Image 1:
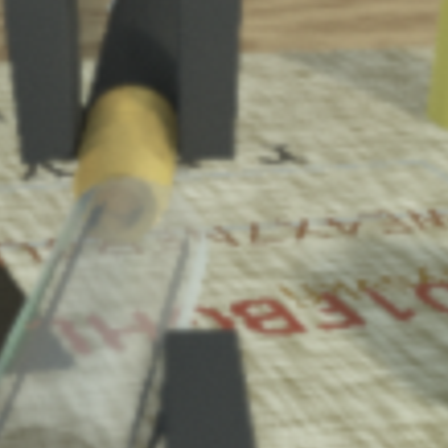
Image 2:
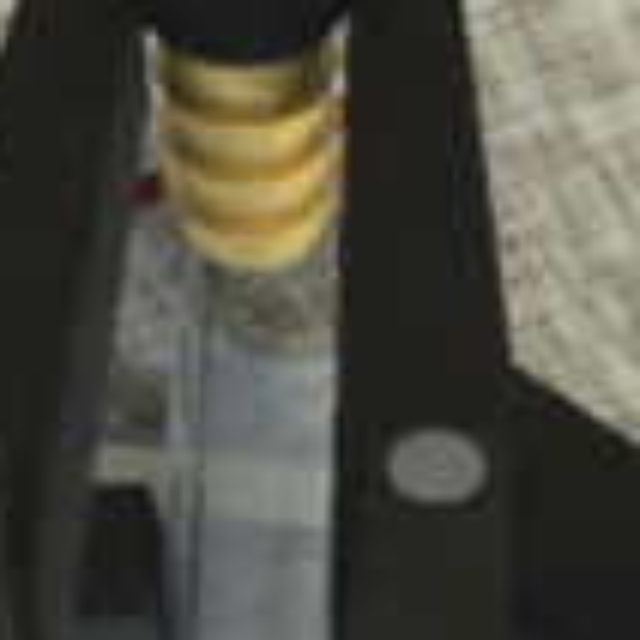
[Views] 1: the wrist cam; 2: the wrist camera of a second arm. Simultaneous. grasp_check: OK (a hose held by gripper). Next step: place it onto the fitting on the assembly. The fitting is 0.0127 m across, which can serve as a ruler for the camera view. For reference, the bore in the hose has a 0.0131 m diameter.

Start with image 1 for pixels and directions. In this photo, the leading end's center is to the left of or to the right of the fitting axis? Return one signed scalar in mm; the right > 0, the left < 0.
+2.8
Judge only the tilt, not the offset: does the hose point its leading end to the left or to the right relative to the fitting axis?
Right
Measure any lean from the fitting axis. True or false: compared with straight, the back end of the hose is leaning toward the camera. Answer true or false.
true
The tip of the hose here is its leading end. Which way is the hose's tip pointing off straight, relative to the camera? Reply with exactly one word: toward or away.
away
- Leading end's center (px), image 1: (134, 245)
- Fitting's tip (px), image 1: (117, 208)
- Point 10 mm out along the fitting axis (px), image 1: (110, 246)
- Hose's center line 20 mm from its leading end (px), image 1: (106, 324)
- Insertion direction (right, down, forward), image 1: [0.08, -0.55, 0.83]
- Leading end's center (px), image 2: (292, 263)
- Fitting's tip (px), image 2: (254, 215)
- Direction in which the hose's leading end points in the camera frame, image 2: [0.08, -0.71, -0.70]
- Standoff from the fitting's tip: 7.4 mm
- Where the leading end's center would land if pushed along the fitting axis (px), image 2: (290, 203)
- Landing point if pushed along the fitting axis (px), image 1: (139, 216)
